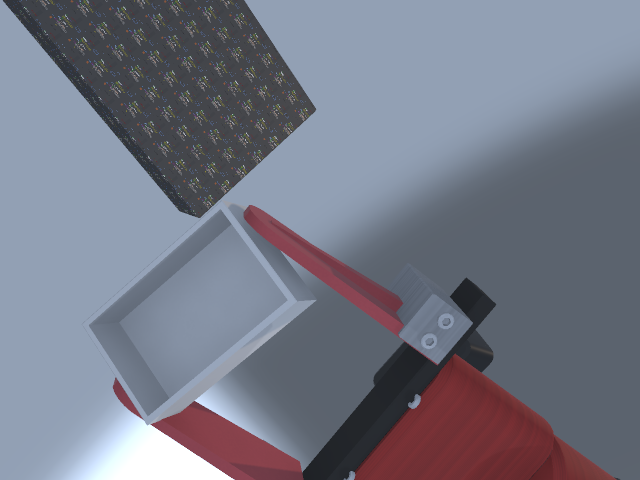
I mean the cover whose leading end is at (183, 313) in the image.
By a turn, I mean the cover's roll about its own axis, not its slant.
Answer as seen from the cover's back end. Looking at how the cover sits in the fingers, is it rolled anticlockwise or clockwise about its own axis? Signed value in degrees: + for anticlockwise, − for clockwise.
12

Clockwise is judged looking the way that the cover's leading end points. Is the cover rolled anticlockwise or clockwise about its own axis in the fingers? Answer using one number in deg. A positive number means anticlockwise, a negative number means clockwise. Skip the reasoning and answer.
12

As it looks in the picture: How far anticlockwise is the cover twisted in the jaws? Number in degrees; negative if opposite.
-12

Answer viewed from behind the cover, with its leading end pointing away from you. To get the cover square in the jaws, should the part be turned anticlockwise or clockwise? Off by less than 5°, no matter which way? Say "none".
clockwise
